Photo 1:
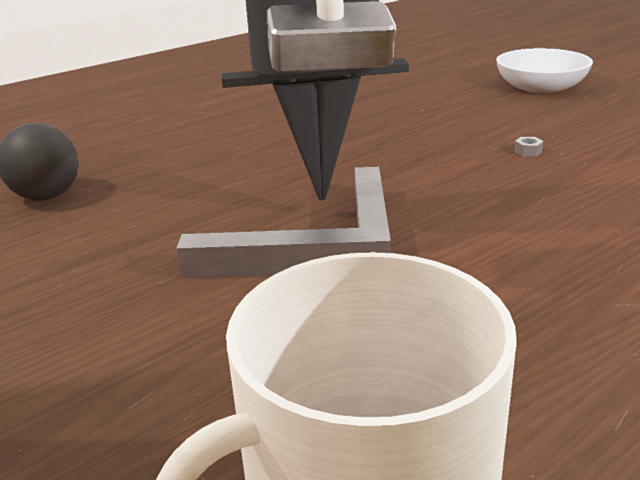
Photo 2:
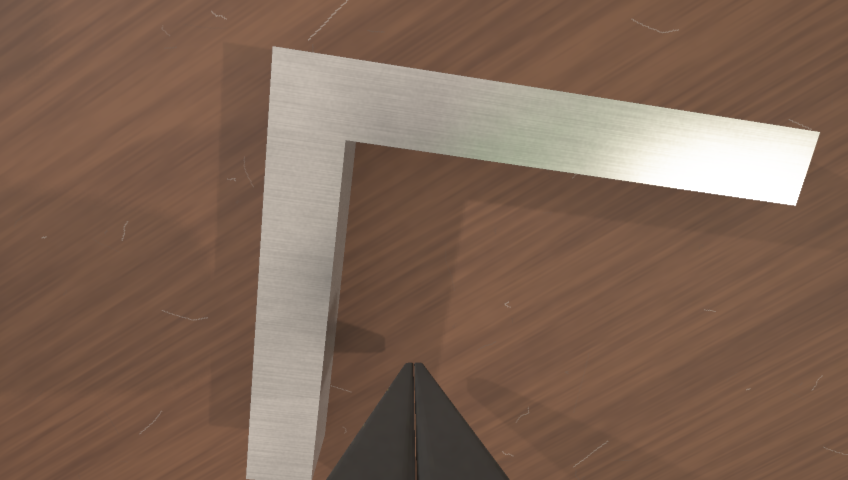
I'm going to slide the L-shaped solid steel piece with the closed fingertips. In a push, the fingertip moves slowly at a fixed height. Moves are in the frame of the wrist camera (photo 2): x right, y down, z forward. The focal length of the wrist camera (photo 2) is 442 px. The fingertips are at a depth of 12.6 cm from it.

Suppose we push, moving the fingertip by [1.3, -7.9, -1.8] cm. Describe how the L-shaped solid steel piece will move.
It slides along with almost no turn.

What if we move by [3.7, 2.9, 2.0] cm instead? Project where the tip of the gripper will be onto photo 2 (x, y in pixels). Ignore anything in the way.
[526, 440]

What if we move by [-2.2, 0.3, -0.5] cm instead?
[334, 387]

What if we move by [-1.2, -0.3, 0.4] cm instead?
[374, 354]

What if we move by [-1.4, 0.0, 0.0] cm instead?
[364, 370]
